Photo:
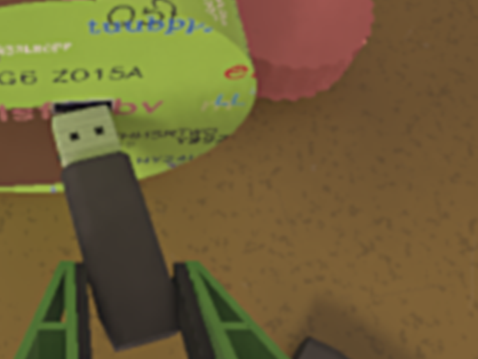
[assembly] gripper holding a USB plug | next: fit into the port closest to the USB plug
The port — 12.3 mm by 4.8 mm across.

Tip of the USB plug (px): x=79, y=114
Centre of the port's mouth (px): x=83, y=106
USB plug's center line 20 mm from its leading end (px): x=105, y=202
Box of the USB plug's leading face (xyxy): [51, 103, 107, 125]
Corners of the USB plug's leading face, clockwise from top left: x=51, y=115, x=107, y=103, x=105, y=113, x=51, y=125
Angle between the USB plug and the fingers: 44°
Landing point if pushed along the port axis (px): x=78, y=109
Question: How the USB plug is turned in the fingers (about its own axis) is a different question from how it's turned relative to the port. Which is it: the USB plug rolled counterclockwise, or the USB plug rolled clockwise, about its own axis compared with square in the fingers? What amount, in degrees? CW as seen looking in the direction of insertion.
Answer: 0°
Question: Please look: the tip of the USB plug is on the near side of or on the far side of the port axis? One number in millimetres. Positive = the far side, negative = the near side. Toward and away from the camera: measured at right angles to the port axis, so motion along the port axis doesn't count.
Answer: 1.1
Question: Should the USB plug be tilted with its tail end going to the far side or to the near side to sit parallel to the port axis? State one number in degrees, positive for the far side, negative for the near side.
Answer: -1
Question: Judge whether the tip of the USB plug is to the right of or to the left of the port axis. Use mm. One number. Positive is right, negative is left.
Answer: -0.9
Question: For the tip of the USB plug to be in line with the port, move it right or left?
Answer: Right
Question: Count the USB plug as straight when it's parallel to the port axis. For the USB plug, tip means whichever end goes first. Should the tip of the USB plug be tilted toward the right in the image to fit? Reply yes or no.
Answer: yes
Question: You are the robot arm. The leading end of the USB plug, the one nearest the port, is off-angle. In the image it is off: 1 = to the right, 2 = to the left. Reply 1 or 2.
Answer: 2
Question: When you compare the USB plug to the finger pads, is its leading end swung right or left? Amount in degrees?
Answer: Left, 14°
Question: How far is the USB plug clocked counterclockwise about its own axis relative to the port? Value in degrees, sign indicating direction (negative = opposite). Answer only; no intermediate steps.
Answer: 0
